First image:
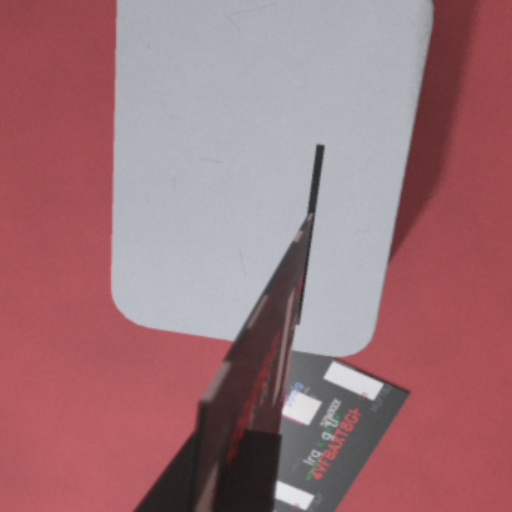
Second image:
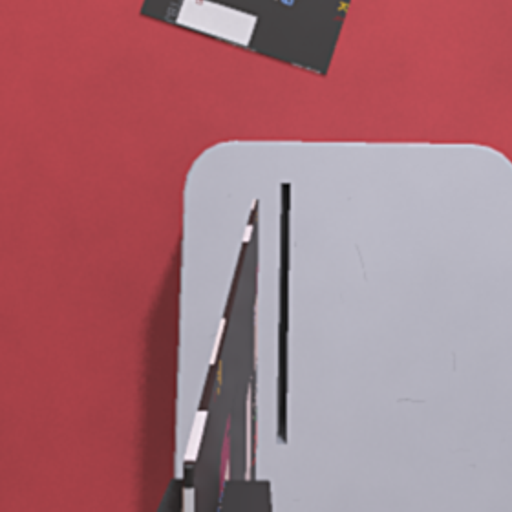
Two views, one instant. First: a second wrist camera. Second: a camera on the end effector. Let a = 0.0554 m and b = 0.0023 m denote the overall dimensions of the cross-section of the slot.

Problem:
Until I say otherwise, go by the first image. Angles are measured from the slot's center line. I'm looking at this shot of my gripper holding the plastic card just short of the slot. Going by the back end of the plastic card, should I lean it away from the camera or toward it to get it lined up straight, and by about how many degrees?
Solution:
Away from the camera, 11°
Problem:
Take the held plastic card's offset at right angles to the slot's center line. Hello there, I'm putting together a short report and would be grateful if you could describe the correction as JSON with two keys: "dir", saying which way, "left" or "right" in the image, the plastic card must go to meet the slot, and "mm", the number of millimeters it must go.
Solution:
{"dir": "left", "mm": 3}
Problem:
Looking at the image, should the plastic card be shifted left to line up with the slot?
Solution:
Yes
